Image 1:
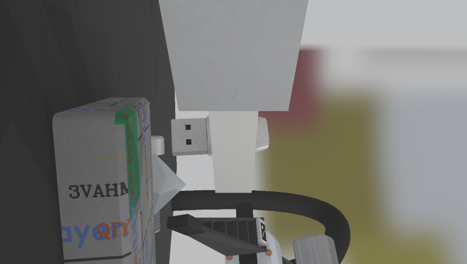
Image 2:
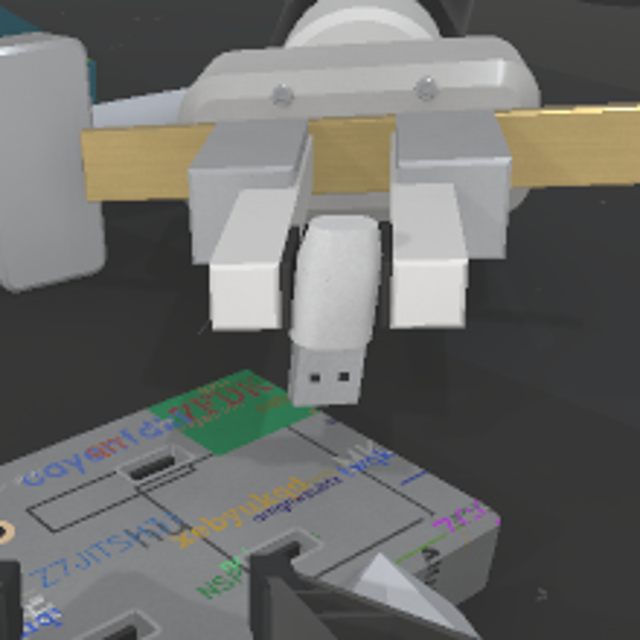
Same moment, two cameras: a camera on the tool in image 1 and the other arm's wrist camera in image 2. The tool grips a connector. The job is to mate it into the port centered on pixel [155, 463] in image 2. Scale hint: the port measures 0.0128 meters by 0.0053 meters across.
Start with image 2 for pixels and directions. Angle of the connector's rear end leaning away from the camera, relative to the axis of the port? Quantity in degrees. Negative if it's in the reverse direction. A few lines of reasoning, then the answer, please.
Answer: If it were straight, the connector would be seen about 60° from end-on
It's seen about 62° from end-on
Its rear end leans 62 - 60 = 2° farther from the camera, so its tip points closer to the camera
Answer: 2
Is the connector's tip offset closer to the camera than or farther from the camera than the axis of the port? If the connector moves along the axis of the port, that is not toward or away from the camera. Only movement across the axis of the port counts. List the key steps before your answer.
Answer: Image 2: tip at (322, 399), port at (155, 463)
Image 1: tip at (171, 137), port at (139, 232)
Let g be the gap along the axis, d the offset away from image 2's camera, and s the offset to the right in image 2
s ≈ 29.3 mm
In image 2 it looks 11.9 mm out along the axis: 0.84 g + 0.55 d - 0.05 s = 11.9
In image 1 it looks 10.2 mm out along the axis: 0.99 g - 0.12 d + 0.04 s = 10.2
Solving: g = 10.2 mm, d = 8.8 mm
Answer: Farther
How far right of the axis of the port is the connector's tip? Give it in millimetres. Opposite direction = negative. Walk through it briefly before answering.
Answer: Tip at (322, 399), port at (155, 463)
Gap along the axis ≈ 10.2 mm
Pushed straight in, it lands at (316, 447)
Its miss has a component of 160.2 px right
Scale that way ≈ 5.46 px/mm
Offset = 160.2 / 5.46 = 29.3 mm
Answer: 29.3
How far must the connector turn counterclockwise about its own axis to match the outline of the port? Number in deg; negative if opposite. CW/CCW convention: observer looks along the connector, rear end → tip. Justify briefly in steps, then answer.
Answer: Across its tip, its midline runs from (290, 401) to (354, 398)
Matched to the port, that would run from (298, 409) to (345, 390)
So it's rolled about 30° clockwise
Answer: 30
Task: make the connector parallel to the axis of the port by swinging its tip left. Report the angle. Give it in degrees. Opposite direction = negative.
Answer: -1
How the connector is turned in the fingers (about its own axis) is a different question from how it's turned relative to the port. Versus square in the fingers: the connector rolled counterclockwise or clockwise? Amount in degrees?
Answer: Counterclockwise, 18 deg
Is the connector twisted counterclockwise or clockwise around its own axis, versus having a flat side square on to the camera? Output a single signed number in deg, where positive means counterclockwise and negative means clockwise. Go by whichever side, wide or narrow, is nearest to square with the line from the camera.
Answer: 19
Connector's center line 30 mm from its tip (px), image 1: (257, 133)
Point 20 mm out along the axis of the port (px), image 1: (203, 228)
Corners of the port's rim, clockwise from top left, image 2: (118, 468), (173, 445), (191, 458), (136, 482)
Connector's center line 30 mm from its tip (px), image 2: (342, 239)
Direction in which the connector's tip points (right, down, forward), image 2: [-0.02, 0.82, 0.57]
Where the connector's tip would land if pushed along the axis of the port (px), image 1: (141, 138)
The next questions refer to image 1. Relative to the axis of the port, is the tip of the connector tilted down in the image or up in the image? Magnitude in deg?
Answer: Down, 1 deg
